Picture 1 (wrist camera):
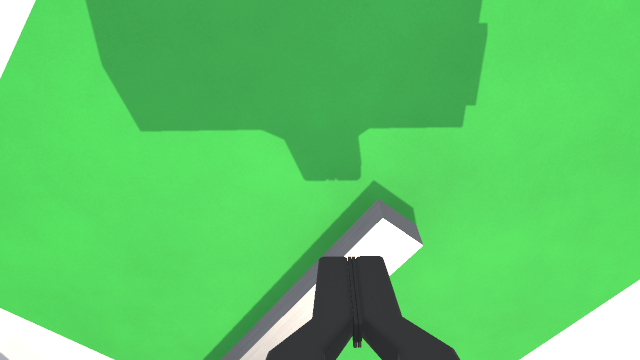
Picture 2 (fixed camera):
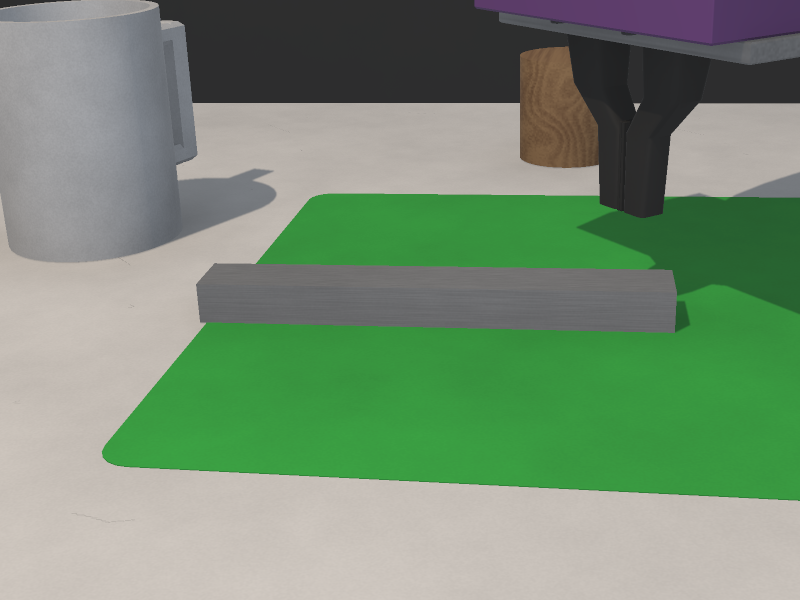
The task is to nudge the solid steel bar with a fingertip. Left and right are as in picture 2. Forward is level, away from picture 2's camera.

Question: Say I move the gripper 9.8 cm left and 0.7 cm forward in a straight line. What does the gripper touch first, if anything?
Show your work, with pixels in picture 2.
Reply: Path of the gripper's tip: (630, 208) to (334, 212)
Height above the table: 3.3 cm to 3.3 cm
Nothing is in the way.
Answer: Nothing
